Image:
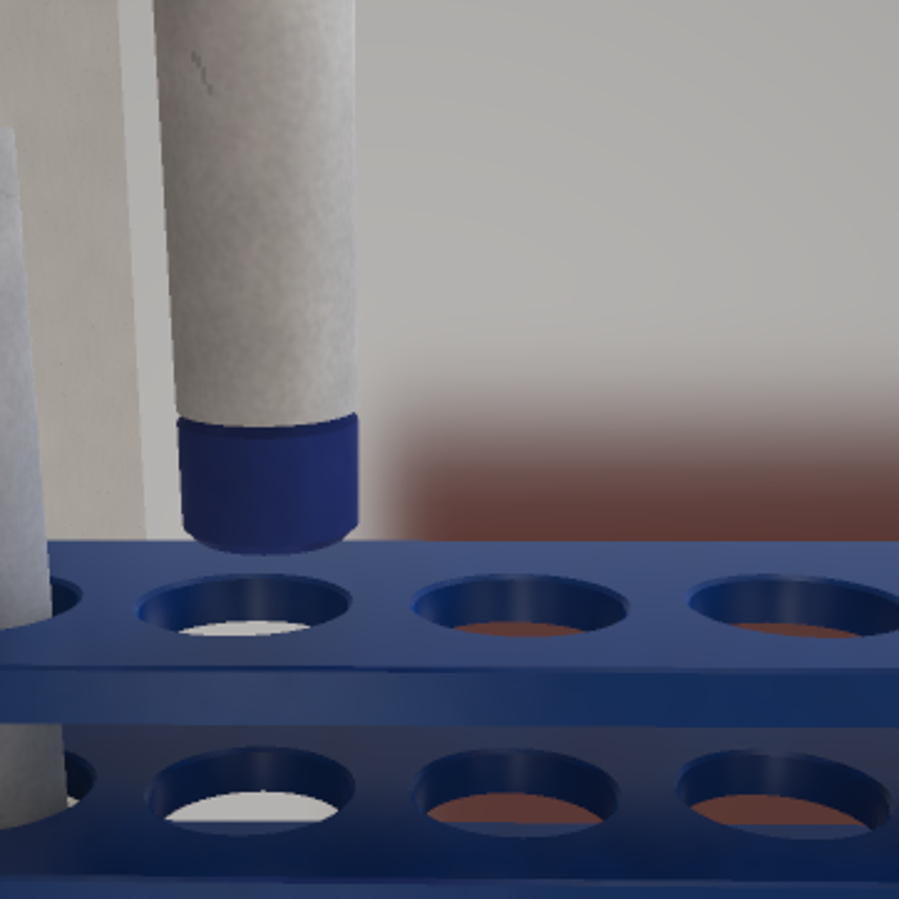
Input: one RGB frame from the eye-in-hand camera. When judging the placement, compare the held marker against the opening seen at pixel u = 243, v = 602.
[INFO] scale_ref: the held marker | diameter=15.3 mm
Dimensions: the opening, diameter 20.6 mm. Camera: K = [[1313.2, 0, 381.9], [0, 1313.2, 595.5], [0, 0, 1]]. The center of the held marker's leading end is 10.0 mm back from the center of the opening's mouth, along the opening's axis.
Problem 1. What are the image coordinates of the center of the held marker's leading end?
(271, 532)
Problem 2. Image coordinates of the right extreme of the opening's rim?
(348, 598)
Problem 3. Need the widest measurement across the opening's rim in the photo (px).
210 px
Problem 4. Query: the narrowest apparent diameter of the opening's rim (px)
59 px
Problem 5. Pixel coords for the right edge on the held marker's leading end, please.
(347, 529)
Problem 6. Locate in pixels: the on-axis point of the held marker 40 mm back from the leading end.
(255, 33)
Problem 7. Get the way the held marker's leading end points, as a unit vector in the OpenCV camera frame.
[0.00, 0.94, 0.34]
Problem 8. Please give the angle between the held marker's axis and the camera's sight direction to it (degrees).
73°
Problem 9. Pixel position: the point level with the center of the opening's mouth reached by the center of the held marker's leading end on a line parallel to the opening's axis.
(275, 641)
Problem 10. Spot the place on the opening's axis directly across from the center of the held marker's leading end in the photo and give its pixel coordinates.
(240, 502)
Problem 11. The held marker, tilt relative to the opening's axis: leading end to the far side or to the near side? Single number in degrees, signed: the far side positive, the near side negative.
4
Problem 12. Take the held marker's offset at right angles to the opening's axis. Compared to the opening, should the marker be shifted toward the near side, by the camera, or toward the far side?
Toward the far side, 13 mm.
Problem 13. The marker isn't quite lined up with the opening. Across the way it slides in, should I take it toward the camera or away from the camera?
away
